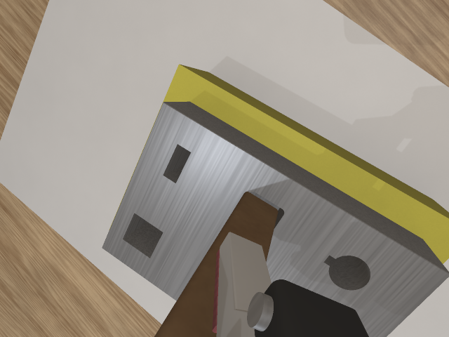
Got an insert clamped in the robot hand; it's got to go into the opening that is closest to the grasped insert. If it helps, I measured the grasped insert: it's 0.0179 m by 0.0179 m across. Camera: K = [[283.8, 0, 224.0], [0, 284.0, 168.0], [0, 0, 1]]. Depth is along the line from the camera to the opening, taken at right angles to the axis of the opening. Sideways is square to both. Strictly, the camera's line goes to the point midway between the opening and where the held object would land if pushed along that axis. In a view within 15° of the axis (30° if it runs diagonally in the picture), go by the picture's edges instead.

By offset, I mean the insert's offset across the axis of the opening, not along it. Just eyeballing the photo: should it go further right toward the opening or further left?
It should go further right.
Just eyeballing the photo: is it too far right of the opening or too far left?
It's too far left.
